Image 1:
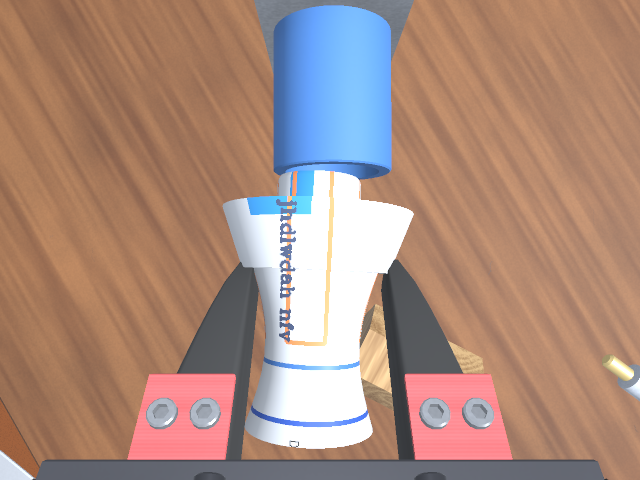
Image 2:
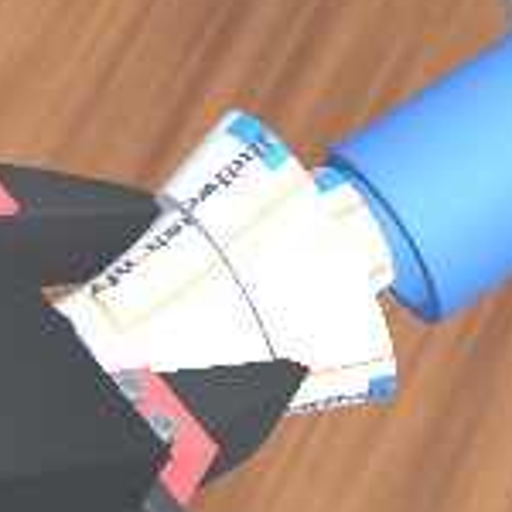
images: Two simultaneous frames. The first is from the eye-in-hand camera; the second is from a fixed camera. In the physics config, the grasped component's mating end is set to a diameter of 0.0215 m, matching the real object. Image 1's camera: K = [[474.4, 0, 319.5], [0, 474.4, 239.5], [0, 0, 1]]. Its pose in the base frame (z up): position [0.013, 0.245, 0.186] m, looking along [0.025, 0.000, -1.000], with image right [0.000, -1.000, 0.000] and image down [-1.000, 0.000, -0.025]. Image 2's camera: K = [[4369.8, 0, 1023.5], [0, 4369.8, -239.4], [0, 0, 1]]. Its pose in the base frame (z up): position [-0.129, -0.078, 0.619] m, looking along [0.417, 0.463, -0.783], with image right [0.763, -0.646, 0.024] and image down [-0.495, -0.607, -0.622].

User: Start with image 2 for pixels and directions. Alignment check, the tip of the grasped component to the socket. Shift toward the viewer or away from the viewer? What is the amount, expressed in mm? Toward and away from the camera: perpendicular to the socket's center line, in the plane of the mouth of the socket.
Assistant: toward, 0.7 mm
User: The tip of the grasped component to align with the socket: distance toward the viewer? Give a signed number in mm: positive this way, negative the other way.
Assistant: 0.7
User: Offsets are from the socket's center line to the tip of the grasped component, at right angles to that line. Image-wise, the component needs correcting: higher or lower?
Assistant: Lower
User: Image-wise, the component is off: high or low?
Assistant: High
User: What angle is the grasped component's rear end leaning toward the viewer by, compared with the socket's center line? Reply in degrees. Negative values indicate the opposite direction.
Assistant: 1
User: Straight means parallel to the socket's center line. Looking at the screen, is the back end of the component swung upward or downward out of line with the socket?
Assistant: upward
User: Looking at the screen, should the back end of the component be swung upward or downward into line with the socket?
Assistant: downward
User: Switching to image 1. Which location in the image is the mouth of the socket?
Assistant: (332, 172)
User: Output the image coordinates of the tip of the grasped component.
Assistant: (319, 179)
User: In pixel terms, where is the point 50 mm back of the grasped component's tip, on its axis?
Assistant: (311, 375)
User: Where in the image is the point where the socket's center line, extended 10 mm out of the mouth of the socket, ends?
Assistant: (332, 210)
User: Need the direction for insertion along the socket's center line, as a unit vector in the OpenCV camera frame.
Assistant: [0.00, -1.00, 0.03]
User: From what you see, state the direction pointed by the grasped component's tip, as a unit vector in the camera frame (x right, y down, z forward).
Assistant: [0.04, -1.00, 0.08]
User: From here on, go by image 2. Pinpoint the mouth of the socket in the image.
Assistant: (381, 239)
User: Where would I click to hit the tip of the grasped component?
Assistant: (356, 227)
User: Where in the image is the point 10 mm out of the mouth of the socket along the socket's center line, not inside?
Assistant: (325, 275)
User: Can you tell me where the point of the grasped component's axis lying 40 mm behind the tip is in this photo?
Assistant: (121, 359)
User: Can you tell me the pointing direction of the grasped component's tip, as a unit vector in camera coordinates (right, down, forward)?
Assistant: [0.79, -0.43, 0.44]
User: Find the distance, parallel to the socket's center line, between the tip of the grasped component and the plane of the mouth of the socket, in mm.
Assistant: 2.0 mm
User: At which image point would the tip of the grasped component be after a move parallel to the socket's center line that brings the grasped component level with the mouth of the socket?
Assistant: (367, 220)
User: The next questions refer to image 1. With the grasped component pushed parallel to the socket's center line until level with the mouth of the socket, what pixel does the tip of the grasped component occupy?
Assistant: (319, 171)
